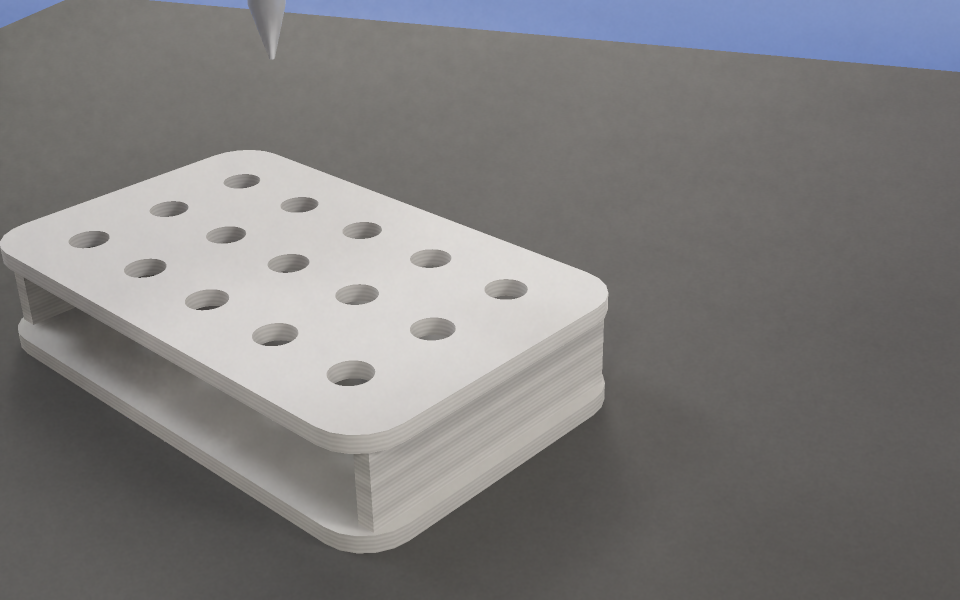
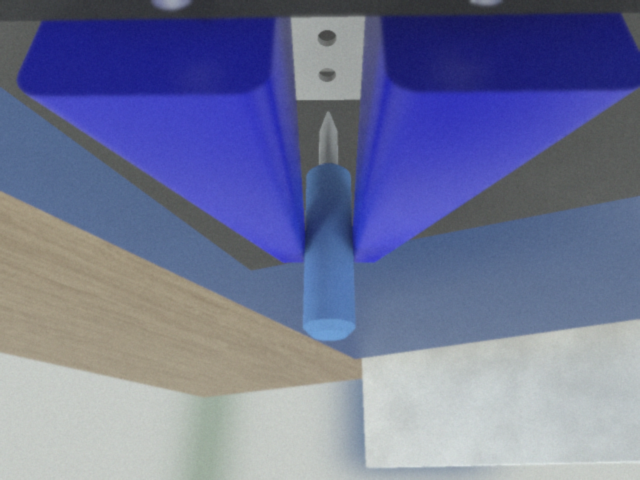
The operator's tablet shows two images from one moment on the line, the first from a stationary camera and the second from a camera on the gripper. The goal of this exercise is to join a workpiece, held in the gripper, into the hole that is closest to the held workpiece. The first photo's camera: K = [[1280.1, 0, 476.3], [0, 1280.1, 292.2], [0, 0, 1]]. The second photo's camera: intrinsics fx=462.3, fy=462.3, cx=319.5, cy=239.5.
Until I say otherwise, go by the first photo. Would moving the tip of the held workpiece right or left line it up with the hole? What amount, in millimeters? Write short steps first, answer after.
Tip at x=272, y=58, hole at x=288, y=263
Gap along the axis ≈ 33.3 mm
Pushed straight in, it lands at x=291, y=260
Its miss has a component of 2.7 px right
Scale that way ≈ 6.36 px/mm
Offset = 2.7 / 6.36 = 0.4 mm
Answer: Left, 0.4 mm

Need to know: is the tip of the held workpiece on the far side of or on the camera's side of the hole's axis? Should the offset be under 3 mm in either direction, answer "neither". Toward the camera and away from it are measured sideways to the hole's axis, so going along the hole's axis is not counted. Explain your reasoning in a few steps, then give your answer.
The first photo: tip at x=272, y=58, hole at x=288, y=263
The second photo: tip at x=328, y=112, hole at x=327, y=38
Let g be the gap along the axis, d the offset away from the first photo's camera, and s the offset to the right in the first photo
s ≈ 0.4 mm
In the first photo it looks 30.1 mm out along the axis: 0.9 g + 0.45 d = 30.1
In the second photo it looks 0.3 mm across the axis (right is positive): 0.79 d - 0.61 s = 0.3
Solving: g = 33.1 mm, d = 0.7 mm
Answer: neither
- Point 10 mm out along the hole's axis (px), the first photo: x=283, y=205
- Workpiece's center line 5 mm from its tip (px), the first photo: x=268, y=25
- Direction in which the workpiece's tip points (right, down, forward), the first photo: [0.02, 0.88, 0.47]
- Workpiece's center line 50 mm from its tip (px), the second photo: x=328, y=257
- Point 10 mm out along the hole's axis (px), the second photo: x=327, y=58
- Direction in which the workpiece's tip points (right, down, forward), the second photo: [0.01, -0.88, 0.48]
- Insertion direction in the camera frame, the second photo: [0.01, -0.88, 0.48]
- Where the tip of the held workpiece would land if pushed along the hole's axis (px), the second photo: x=328, y=40

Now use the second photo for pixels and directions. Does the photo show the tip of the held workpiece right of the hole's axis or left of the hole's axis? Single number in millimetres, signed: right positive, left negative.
+0.3

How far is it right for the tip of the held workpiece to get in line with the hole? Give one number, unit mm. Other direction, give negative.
-0.3
